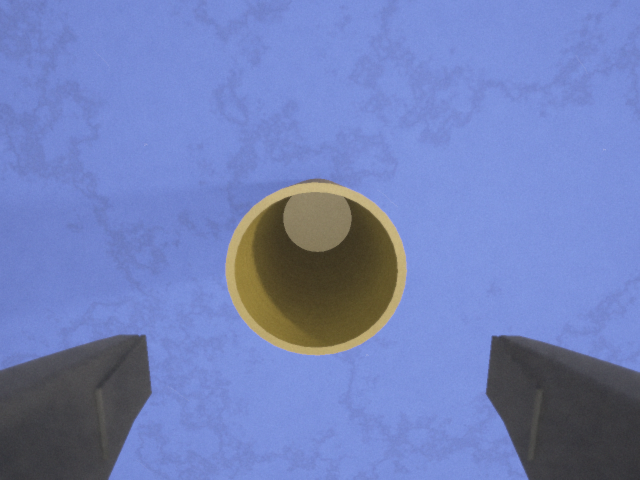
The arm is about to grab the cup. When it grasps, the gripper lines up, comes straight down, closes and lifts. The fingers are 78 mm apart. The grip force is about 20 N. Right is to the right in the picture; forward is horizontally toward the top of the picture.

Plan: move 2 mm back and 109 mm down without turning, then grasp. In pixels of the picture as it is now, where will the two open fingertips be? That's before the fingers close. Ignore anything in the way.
[235, 248] and [401, 249]

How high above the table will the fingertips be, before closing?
76 mm

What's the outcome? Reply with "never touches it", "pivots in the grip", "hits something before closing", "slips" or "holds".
holds
